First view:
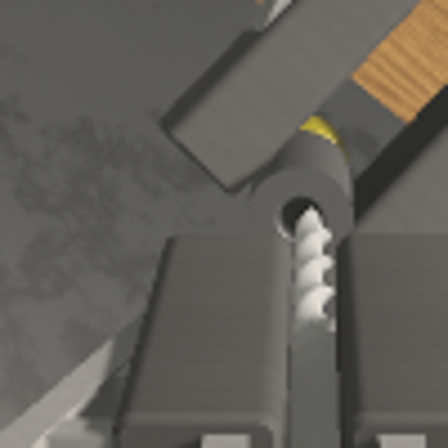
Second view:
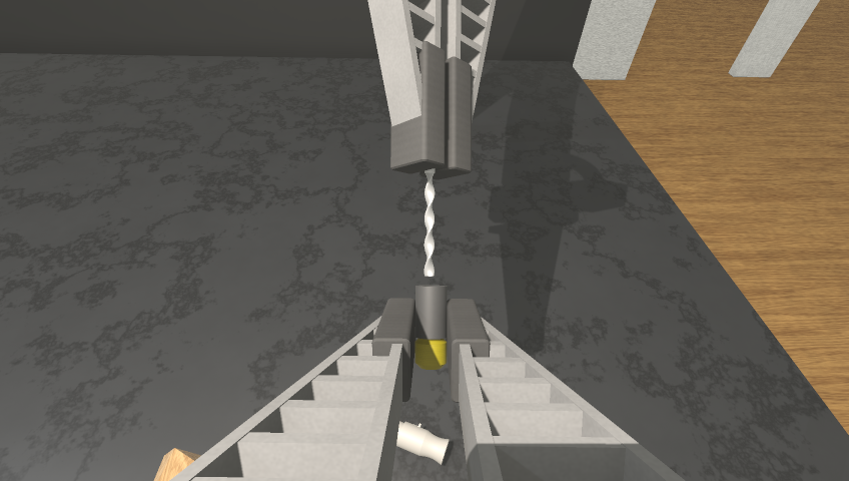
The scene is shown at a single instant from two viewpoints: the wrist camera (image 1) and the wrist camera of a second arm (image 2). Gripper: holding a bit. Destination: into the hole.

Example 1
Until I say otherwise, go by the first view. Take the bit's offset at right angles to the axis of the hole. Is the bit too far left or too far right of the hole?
right
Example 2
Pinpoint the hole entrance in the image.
(300, 219)
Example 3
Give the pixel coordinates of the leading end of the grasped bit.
(313, 225)
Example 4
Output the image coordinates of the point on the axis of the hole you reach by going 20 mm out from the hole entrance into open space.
(298, 284)
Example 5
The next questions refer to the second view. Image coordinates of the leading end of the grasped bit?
(429, 276)
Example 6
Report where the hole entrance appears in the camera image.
(431, 285)
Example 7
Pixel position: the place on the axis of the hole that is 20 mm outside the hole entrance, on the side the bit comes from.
(431, 222)
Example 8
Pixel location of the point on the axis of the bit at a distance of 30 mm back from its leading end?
(429, 181)
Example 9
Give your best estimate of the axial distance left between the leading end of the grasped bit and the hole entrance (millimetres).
3 mm
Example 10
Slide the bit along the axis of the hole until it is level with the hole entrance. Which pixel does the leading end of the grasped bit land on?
(429, 285)
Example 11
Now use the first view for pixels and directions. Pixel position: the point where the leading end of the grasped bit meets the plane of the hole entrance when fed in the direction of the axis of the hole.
(313, 216)
